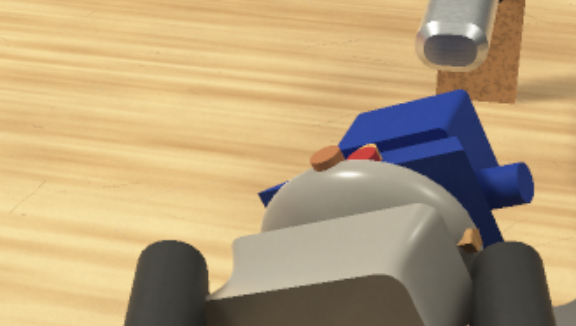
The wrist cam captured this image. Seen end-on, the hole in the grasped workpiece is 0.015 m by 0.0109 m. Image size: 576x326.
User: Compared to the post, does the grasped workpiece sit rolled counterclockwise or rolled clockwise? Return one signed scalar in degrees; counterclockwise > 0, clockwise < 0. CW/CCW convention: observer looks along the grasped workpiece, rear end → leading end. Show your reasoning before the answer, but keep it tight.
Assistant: Across its leading end, its midline runs from [408, 100] to [447, 185]
Matched to the post, that would run from [430, 100] to [427, 185]
So it's rolled about 25° counterclockwise
Final answer: 25

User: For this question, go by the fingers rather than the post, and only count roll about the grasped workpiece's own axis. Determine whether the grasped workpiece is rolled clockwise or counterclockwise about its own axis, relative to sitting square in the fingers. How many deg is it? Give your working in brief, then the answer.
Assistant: Across its leading end, its midline runs from [408, 100] to [447, 185]
Square in the fingers, that would run from [431, 100] to [426, 185]
So it's rolled about 26° counterclockwise
Final answer: counterclockwise, 26 deg

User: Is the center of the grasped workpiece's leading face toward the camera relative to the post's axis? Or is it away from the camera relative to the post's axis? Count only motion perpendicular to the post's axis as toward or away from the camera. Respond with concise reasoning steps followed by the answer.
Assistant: Leading end at [428, 144], post at [450, 50]
Gap along the axis ≈ 33.1 mm
Pushed straight on, it lands at [448, 69]
Its miss has a component of 18.7 px away from the camera
Scale that way ≈ 4.69 px/mm
Offset = 18.7 / 4.69 = 4.0 mm
Final answer: away

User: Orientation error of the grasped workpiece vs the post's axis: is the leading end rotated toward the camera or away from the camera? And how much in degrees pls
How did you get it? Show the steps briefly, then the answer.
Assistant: Leading end at [428, 144]
30 mm back along its center line: [373, 243]
If it were straight, that would be at [405, 230]
The difference has a component of 22.6 px away from the camera
At about 5.37 px/mm, that's 22.6 / 5.37 = 4.2 mm
Its rear end leans asin(4.2 / 30) = 8° that way, so its leading end points toward the camera
Final answer: toward, 8 deg
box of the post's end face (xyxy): [423, 34, 477, 66]
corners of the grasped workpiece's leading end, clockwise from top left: [354, 114], [466, 86], [504, 174], [394, 196]
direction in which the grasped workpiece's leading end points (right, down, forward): [0.38, -0.58, 0.72]
